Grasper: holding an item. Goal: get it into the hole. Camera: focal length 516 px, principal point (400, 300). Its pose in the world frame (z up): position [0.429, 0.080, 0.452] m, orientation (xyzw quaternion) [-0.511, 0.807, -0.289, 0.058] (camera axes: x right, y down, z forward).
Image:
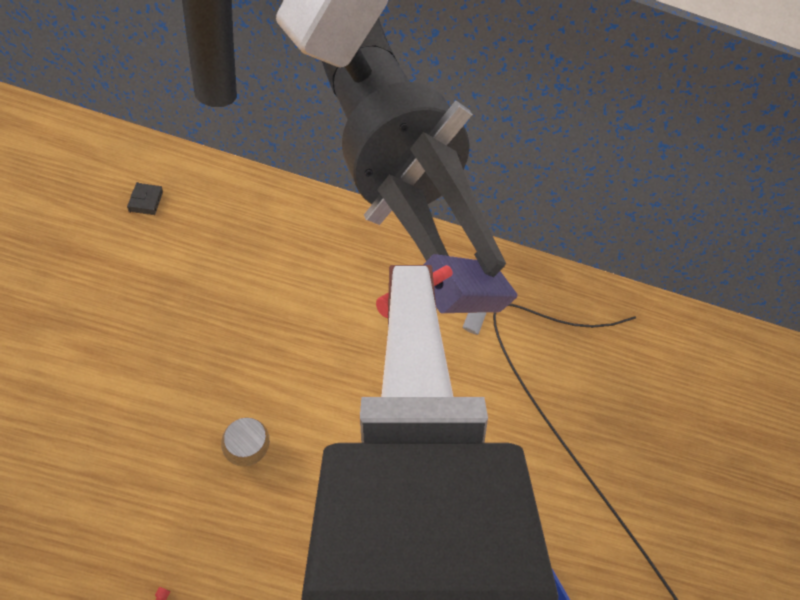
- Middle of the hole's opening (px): (438, 283)
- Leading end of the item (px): (447, 271)
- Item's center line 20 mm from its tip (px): (414, 290)
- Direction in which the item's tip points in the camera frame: [0.71, -0.41, 0.58]
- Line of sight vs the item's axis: 48.5°
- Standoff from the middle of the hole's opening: 8 mm
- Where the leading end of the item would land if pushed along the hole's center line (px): (458, 272)
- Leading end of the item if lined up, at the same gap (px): (427, 283)
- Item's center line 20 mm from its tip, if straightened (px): (418, 268)

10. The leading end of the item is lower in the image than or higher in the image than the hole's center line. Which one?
Higher

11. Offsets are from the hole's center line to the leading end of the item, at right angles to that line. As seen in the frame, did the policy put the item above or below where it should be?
Above

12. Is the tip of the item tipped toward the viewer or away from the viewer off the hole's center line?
Toward

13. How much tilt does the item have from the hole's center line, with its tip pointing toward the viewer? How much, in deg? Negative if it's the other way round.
9.5

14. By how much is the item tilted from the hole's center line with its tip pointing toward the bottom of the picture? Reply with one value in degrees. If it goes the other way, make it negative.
-25.4

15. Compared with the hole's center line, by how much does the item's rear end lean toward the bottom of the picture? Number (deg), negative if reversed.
25.4

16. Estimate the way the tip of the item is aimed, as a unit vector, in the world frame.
[0.21, -0.97, -0.12]

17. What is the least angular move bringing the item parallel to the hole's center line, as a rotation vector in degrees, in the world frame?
[24, 7, -11]

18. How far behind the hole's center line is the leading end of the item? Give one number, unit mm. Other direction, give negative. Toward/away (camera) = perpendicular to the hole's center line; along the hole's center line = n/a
-10

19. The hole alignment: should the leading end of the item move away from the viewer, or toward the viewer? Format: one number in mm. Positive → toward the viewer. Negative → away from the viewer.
-10
